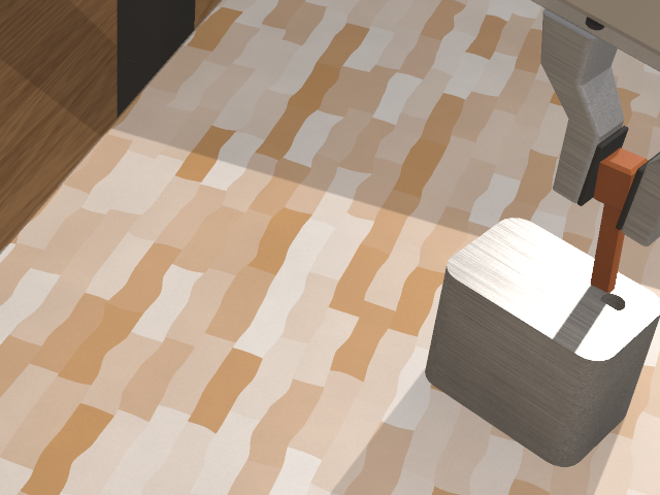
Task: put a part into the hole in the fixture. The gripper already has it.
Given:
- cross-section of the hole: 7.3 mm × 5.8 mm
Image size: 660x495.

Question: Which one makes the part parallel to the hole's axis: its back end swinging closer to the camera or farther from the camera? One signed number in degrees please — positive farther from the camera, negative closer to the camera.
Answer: -2
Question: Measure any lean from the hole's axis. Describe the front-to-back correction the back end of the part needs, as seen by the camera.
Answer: Leaning toward the camera
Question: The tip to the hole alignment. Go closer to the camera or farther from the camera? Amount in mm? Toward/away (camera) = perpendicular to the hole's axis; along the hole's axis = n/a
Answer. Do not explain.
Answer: closer, 4 mm
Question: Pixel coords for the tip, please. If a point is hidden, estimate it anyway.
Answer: [602, 285]
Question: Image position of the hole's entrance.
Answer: [613, 302]
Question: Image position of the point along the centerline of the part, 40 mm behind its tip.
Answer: [623, 168]
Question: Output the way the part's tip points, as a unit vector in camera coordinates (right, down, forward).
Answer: [-0.03, 0.81, 0.59]
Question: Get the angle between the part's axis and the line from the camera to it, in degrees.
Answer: 54 degrees
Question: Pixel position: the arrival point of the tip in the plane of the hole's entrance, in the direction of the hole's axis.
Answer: [601, 289]
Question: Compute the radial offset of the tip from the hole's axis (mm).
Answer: 6 mm
